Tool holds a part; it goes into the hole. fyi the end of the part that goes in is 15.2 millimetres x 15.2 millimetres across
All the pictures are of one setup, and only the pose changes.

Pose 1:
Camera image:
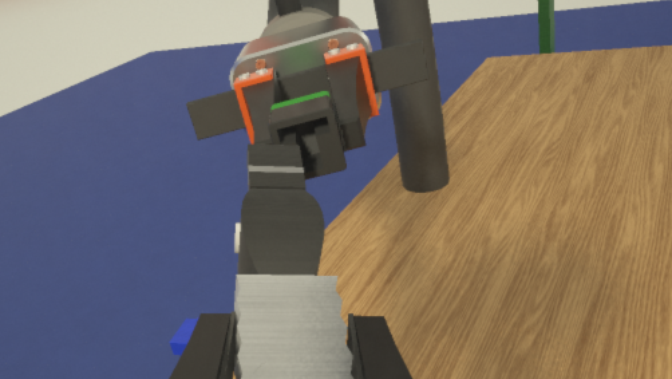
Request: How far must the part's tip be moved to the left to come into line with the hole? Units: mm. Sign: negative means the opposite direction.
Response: -11
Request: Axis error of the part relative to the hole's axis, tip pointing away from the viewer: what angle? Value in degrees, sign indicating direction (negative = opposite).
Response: -18
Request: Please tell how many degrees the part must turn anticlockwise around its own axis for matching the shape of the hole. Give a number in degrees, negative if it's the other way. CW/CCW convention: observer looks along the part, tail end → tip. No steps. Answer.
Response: 20
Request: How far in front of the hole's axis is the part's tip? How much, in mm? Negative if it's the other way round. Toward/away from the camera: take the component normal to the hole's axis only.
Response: -4
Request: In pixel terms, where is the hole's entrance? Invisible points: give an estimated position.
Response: (307,147)
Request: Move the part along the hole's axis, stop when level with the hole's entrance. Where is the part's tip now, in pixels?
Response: (272,160)
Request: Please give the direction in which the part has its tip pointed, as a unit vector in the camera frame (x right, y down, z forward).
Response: [-0.06, -0.64, 0.77]

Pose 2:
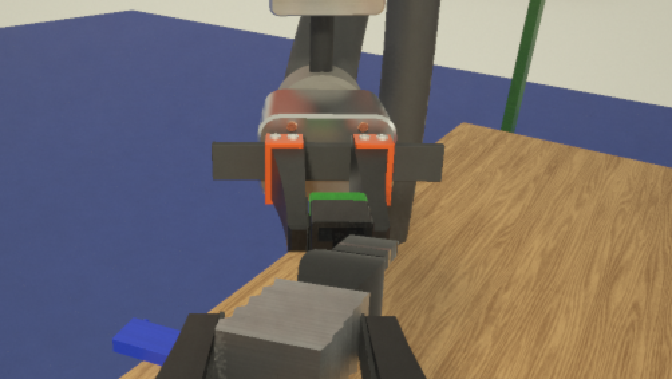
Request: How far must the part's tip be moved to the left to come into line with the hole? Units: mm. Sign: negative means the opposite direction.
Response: 9
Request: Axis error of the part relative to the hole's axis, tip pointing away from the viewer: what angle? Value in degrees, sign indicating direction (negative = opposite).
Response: 15
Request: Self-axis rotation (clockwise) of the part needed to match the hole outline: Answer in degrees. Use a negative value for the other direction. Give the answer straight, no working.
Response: 0
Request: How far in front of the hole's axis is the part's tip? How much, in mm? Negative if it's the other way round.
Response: -3
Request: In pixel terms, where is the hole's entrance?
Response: (341,249)
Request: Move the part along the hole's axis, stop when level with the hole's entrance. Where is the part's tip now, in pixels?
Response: (370,251)
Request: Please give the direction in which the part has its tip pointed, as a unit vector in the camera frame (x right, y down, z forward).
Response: [0.37, -0.18, 0.91]

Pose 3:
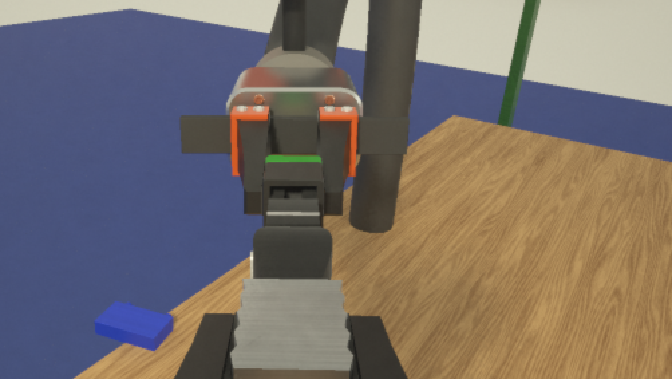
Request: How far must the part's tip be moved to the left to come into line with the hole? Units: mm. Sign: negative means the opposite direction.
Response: 0
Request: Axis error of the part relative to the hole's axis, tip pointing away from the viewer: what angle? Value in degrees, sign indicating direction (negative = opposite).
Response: 0
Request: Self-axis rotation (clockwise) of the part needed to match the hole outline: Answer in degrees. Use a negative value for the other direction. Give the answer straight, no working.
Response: 0
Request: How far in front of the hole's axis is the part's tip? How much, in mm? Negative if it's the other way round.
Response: 0
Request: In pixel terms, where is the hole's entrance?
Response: (293,208)
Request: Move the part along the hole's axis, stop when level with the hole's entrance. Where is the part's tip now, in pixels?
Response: (293,208)
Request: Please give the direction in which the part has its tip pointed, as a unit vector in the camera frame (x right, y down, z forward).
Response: [0.03, -0.38, 0.93]

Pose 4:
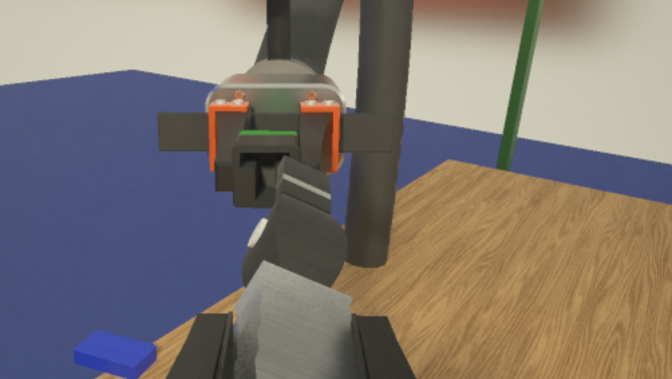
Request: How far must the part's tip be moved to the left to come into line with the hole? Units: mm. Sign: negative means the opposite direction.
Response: 9
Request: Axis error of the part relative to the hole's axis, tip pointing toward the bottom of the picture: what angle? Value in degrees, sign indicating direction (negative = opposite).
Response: -17
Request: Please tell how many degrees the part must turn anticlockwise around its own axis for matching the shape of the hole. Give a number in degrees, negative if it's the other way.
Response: 27
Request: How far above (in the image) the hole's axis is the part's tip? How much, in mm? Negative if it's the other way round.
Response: -1
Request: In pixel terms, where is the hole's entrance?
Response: (264,177)
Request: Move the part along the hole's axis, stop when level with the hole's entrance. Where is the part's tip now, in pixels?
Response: (295,181)
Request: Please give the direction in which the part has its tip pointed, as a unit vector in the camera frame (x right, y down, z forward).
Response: [0.04, -0.56, 0.83]

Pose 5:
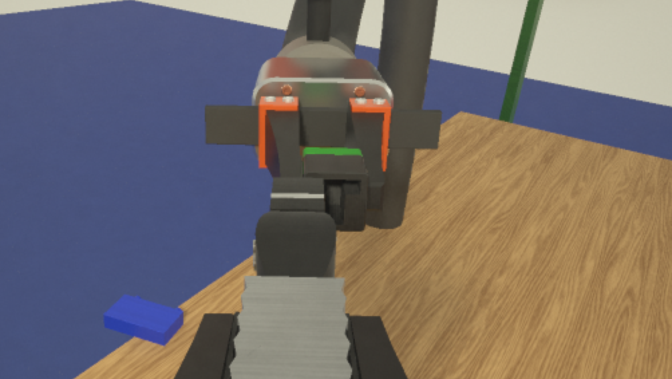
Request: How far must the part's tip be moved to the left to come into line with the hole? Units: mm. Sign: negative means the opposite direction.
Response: -11
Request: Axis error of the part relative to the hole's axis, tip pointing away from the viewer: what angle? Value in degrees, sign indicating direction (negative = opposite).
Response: -6
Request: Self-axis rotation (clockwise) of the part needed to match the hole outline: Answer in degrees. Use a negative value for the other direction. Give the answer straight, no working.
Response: 1
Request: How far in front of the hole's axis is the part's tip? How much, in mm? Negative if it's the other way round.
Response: 4
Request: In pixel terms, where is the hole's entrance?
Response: (335,202)
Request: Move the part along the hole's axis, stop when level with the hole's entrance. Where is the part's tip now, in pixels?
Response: (298,194)
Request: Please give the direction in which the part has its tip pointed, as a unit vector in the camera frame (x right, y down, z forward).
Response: [0.05, -0.49, 0.87]

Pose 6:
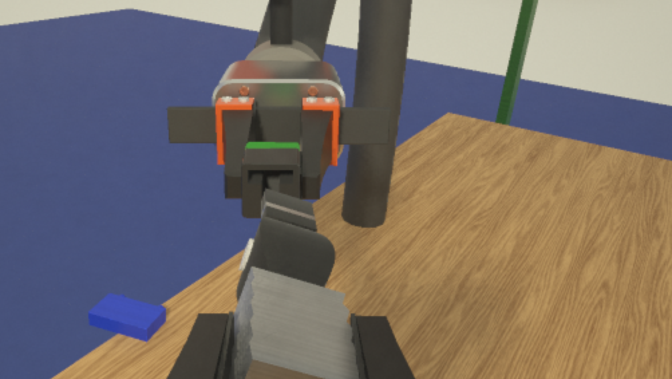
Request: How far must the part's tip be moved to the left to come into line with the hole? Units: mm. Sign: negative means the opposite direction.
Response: 4
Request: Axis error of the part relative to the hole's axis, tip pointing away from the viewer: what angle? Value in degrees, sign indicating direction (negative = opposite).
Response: -1
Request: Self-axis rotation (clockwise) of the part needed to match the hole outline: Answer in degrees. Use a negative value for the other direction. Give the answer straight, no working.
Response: -19
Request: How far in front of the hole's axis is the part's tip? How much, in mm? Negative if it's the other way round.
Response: 0
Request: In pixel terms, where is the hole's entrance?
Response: (270,191)
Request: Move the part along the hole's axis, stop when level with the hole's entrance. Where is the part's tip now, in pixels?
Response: (282,193)
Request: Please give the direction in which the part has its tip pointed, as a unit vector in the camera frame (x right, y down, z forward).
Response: [-0.02, -0.40, 0.92]

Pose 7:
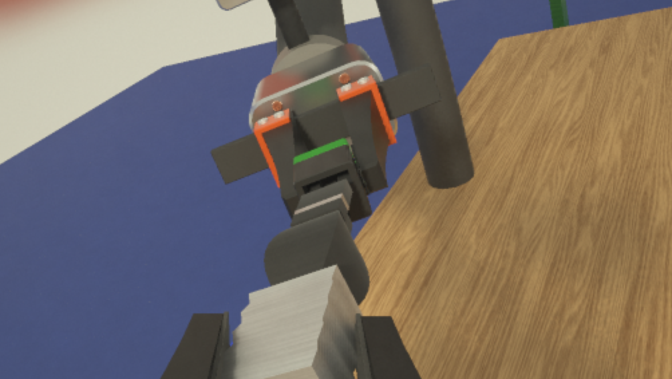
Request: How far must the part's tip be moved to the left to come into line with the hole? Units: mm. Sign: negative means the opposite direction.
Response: 0
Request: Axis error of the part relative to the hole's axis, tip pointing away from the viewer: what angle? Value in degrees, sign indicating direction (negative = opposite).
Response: -3
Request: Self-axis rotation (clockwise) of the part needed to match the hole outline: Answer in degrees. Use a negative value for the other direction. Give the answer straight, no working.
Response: 4
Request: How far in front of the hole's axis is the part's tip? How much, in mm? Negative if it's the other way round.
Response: 0
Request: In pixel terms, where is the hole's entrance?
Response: (333,199)
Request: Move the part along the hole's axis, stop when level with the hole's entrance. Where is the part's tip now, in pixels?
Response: (333,199)
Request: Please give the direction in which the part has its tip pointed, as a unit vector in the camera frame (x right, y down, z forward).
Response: [0.21, -0.45, 0.87]
